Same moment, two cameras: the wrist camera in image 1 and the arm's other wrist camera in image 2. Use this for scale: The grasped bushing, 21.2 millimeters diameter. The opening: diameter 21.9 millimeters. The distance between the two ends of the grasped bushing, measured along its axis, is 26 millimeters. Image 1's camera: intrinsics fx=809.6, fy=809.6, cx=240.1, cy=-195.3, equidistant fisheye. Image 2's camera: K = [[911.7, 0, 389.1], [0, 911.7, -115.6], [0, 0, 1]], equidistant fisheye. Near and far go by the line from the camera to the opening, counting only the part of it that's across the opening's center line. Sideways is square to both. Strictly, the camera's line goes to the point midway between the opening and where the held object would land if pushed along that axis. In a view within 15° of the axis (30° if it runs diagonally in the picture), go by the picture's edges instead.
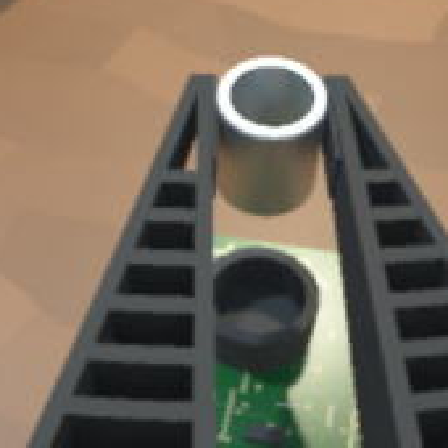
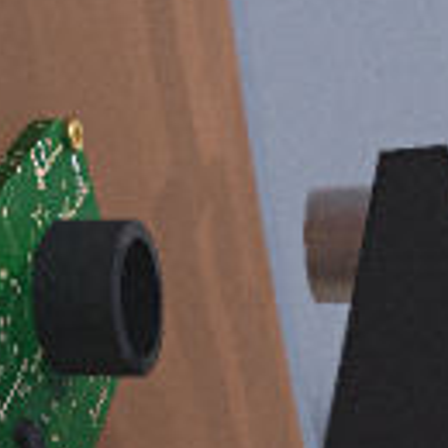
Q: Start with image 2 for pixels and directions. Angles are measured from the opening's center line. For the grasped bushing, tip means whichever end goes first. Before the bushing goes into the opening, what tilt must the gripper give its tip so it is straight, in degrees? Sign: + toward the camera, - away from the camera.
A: +3°
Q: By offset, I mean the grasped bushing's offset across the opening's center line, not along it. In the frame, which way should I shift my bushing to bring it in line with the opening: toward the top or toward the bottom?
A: bottom
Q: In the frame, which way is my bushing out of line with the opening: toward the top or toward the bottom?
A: top
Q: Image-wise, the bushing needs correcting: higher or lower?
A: Lower
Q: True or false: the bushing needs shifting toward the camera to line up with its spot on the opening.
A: True
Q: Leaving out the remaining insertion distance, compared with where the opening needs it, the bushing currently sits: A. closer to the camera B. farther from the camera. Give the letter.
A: B
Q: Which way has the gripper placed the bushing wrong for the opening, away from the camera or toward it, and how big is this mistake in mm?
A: Away from the camera, 7.4 mm.
